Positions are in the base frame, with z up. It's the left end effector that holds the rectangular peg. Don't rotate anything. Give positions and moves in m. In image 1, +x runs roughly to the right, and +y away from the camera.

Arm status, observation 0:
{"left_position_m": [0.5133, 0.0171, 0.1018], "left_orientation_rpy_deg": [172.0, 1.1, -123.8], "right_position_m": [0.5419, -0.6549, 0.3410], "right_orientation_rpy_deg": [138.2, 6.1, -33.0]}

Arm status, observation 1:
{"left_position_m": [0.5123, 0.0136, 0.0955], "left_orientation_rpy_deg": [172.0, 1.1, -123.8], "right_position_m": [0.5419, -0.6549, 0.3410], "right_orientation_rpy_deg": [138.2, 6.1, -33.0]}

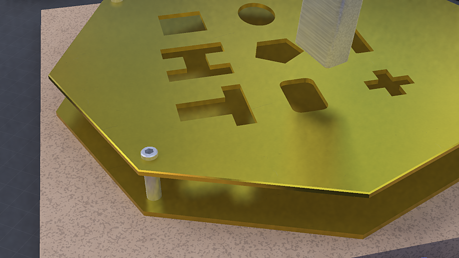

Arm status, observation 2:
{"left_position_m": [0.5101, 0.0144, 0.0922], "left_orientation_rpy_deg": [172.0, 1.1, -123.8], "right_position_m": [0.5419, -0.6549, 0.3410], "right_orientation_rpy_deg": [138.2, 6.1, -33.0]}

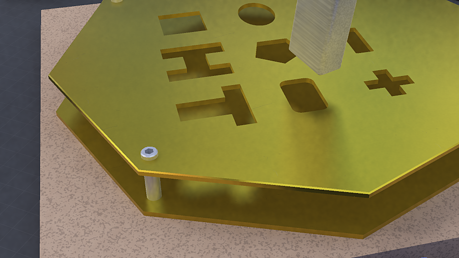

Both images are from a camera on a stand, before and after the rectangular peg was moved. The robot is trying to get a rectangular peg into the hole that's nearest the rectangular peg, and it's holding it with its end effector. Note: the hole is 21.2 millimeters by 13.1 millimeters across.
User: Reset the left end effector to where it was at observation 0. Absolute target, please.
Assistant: [0.5133, 0.0171, 0.1018]

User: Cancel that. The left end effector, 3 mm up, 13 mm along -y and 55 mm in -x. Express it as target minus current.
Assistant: [-0.0550, -0.0130, 0.0030]
